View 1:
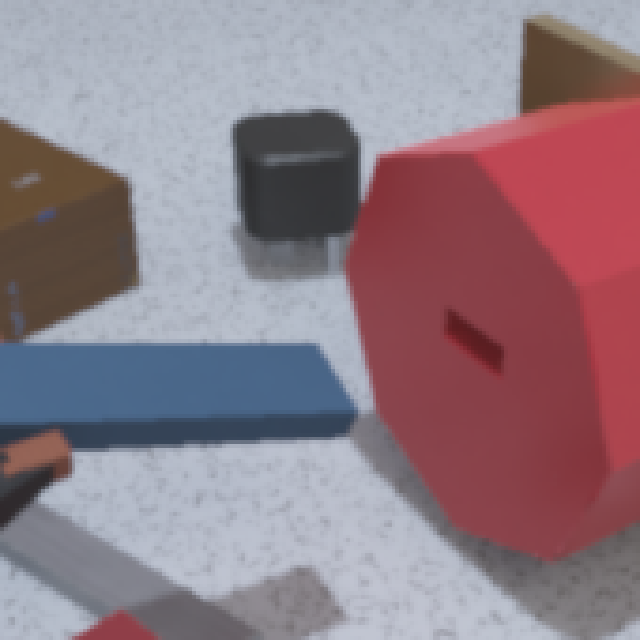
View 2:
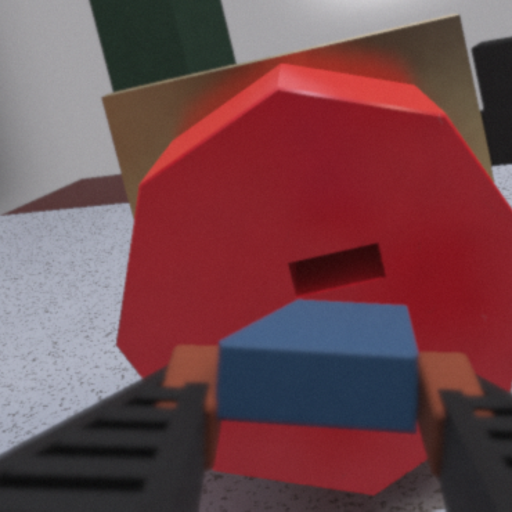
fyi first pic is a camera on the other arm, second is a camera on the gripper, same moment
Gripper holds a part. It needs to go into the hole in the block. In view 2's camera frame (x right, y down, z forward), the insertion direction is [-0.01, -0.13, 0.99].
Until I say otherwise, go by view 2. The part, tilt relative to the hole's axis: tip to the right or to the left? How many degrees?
4 degrees right

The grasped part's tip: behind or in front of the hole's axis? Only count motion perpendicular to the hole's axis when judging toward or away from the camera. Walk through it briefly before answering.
View 2: tip at (351, 323), hole at (337, 270)
View 1: tip at (333, 390), hole at (473, 342)
Let g be the gap along the axis, d the offset away from view 2's camera, and s the offset to the right in view 2
s ≈ 1.4 mm
In view 2 it looks 11.0 mm out along the axis: 0.32 g + 0.95 d - 0.01 s = 11.0
In view 1 it looks 33.4 mm out along the axis: 0.85 g + 0.36 d - 0.38 s = 33.4
Solving: g = 40.8 mm, d = -2.2 mm
=> in front

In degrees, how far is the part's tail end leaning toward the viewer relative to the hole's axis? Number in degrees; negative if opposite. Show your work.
If it were straight, the part would be seen about 22° from end-on
It's seen about 5° from end-on
Its tail end leans 22 - 5 = 17° toward the viewer, so its tip points away from the viewer
=> +17

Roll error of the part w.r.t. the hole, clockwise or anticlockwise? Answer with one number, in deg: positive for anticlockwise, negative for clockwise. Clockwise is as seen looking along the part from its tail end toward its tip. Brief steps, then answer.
Across its tip, its midline runs from (299, 320) to (403, 326)
Matched to the hole, that would run from (300, 334) to (402, 312)
So it's rolled about 15° clockwise
=> -15

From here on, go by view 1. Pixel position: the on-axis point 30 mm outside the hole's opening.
(370, 380)

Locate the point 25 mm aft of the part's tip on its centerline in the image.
(236, 392)

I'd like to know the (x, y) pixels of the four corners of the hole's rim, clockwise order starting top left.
(445, 305), (504, 348), (502, 381), (444, 337)

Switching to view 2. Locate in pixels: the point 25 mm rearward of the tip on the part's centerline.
(344, 335)

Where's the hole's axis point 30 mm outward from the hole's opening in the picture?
(343, 315)

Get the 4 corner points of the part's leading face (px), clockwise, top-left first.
(299, 301), (404, 307), (403, 345), (298, 339)

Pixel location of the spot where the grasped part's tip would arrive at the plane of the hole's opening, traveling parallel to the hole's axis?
(341, 260)

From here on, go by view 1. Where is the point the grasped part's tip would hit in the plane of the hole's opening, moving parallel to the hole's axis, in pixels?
(477, 337)
